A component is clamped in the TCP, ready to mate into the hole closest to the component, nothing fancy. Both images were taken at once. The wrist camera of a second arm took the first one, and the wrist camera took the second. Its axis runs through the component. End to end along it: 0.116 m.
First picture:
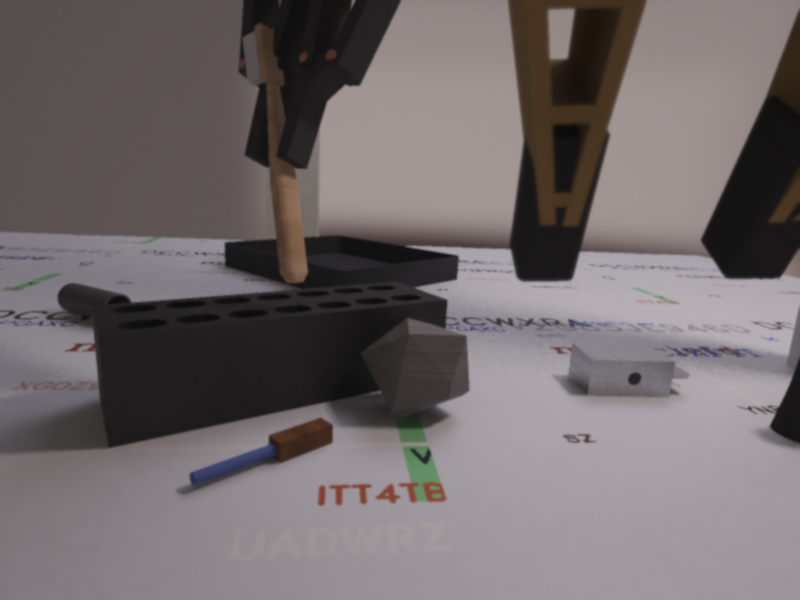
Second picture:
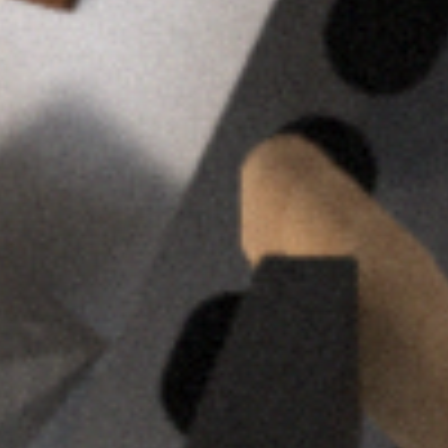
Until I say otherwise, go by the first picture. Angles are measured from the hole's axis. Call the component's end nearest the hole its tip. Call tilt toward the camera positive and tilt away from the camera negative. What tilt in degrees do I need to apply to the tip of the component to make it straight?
-17°
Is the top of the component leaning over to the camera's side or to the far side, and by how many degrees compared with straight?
To the far side, 17 degrees.
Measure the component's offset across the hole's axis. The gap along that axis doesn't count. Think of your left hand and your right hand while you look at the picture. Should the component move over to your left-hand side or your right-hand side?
It should move over to the left-hand side.
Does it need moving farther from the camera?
Yes.
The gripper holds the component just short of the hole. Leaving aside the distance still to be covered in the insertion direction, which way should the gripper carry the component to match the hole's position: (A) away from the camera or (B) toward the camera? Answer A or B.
A
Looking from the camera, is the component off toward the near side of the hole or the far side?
Near side
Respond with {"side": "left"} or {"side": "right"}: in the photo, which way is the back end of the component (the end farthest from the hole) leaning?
{"side": "left"}
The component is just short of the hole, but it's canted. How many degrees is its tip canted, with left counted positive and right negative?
-6°
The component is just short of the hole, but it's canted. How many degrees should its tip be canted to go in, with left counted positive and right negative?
+6°
